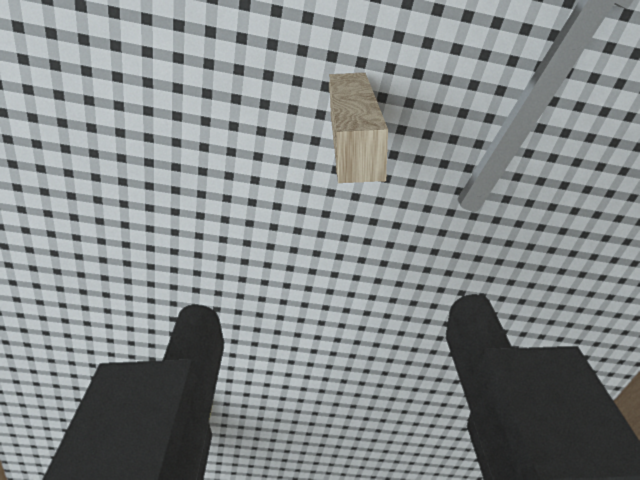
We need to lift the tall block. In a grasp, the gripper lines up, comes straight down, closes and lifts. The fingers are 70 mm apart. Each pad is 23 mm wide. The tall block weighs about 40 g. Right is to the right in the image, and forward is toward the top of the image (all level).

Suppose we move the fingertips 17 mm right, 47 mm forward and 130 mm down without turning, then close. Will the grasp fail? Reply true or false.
true

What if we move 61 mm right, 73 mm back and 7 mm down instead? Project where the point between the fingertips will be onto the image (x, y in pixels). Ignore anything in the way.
(476, 436)

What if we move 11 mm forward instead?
(335, 295)

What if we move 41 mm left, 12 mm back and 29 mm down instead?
(222, 291)

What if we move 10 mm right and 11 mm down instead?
(362, 299)
